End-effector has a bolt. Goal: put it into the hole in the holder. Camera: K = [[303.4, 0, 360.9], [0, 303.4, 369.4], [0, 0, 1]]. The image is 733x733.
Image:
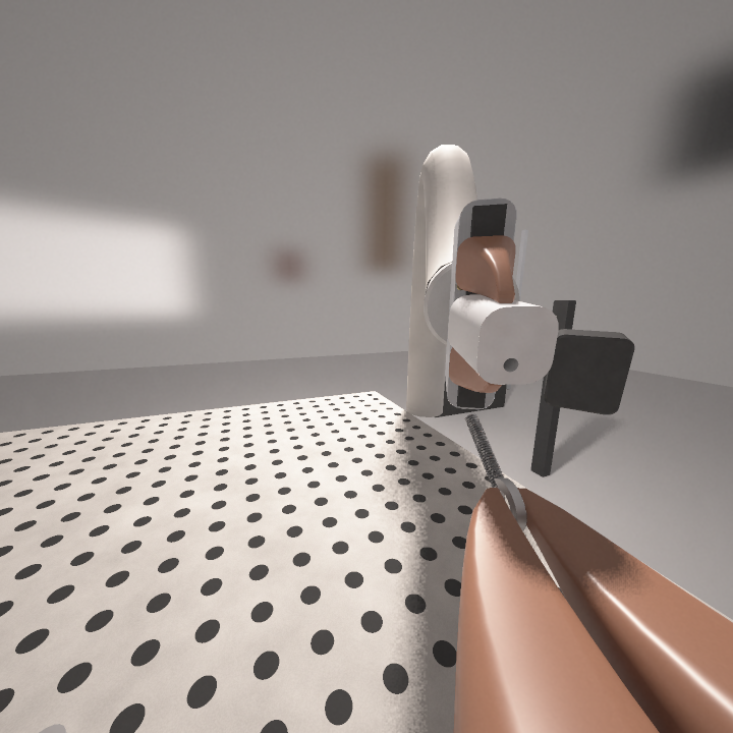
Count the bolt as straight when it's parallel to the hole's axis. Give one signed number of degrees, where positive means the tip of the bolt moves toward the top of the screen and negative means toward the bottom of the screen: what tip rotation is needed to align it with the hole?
-28
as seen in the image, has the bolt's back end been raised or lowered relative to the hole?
it's been lowered.
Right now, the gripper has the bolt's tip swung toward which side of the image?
Left
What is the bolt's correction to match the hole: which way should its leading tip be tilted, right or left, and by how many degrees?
Right, 8 degrees
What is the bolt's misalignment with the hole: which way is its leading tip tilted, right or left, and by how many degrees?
Left, 8 degrees
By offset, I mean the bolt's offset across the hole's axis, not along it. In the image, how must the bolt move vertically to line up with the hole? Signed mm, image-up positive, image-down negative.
+20.8 mm
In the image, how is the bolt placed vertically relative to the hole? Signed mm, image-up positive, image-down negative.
-20.8 mm
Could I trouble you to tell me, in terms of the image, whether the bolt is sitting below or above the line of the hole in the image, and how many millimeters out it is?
Below, 20.8 mm
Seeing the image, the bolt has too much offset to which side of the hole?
The left
